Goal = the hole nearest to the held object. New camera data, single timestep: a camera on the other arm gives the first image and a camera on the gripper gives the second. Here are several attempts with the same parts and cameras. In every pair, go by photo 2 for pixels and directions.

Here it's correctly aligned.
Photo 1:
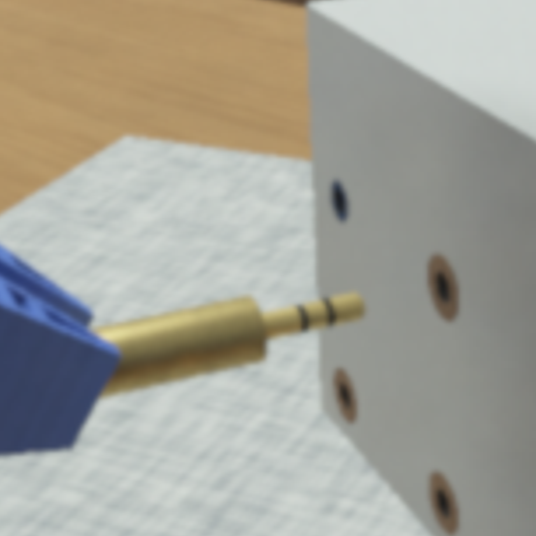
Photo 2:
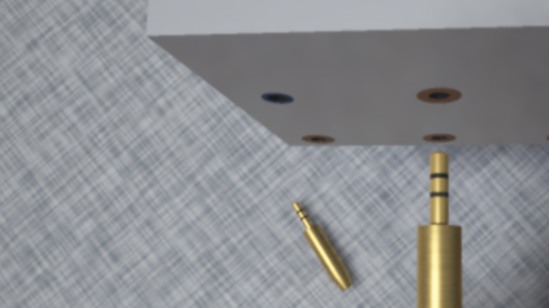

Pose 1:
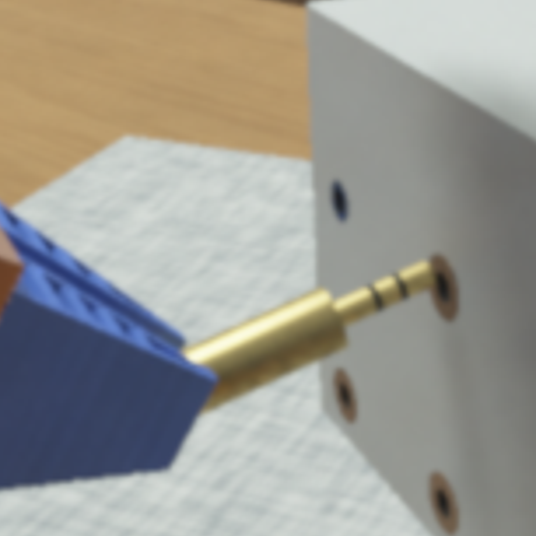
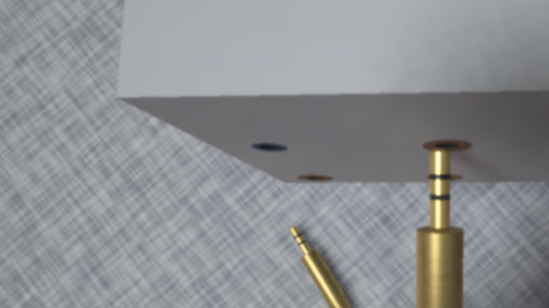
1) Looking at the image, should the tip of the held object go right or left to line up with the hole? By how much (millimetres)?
1 mm right
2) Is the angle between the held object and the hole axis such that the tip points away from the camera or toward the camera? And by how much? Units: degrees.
14° toward

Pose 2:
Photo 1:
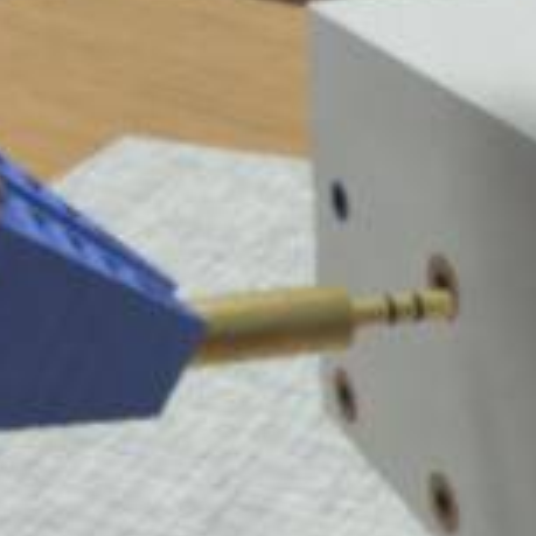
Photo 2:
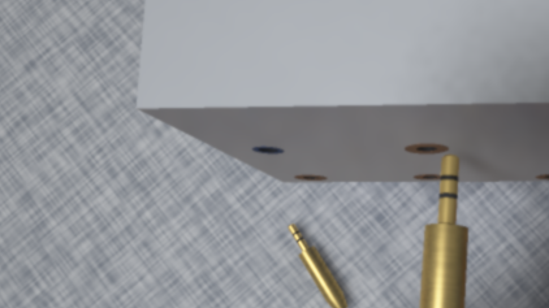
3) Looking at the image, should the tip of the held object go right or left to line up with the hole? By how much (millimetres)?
5 mm left
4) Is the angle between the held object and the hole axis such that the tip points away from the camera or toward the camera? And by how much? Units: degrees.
4° away

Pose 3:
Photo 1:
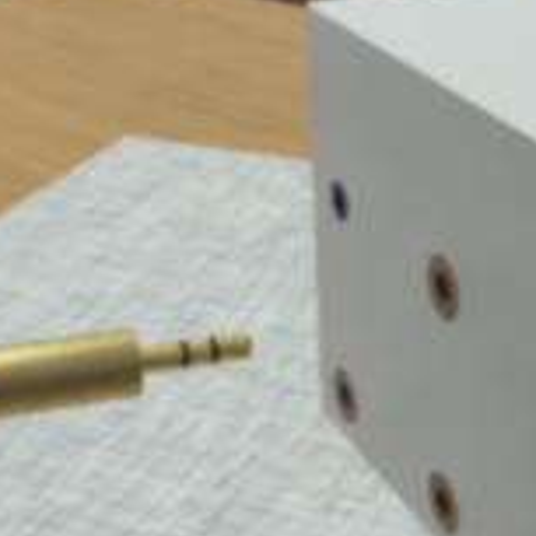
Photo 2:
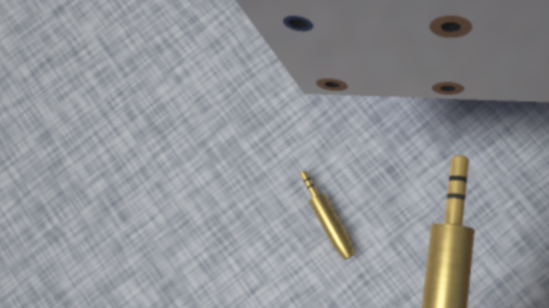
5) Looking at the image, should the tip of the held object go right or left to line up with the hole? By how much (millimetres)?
3 mm left
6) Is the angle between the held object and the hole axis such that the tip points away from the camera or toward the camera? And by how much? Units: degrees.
2° away

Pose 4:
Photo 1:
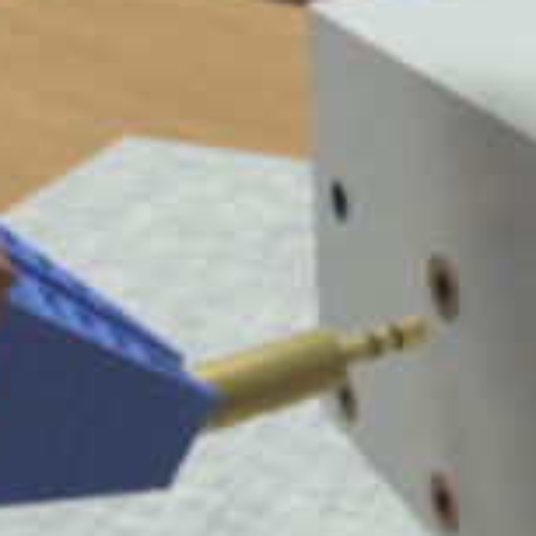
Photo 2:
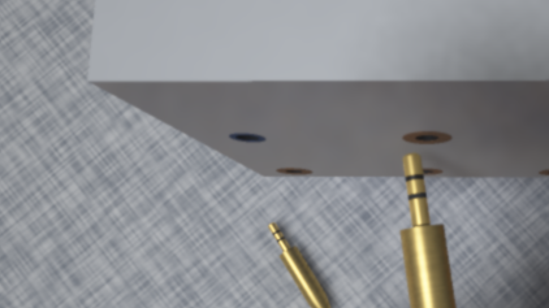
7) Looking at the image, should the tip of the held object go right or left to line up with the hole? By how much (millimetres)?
3 mm right
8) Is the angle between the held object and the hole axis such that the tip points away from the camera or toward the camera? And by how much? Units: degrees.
0°

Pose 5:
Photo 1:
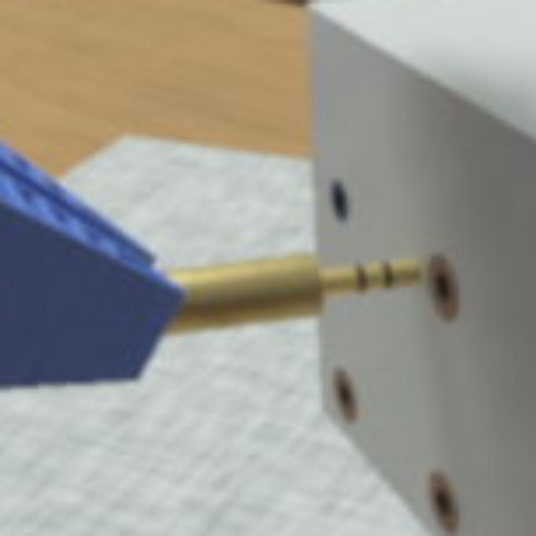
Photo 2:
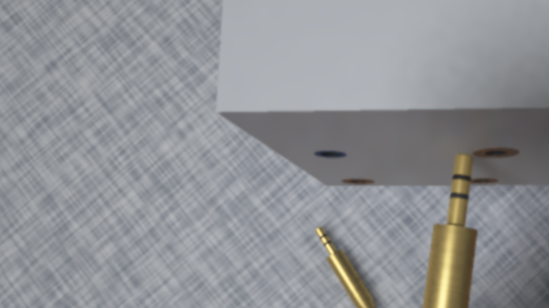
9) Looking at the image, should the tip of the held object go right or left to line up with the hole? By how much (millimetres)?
6 mm right
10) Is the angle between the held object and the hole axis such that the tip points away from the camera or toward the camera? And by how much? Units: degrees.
2° away
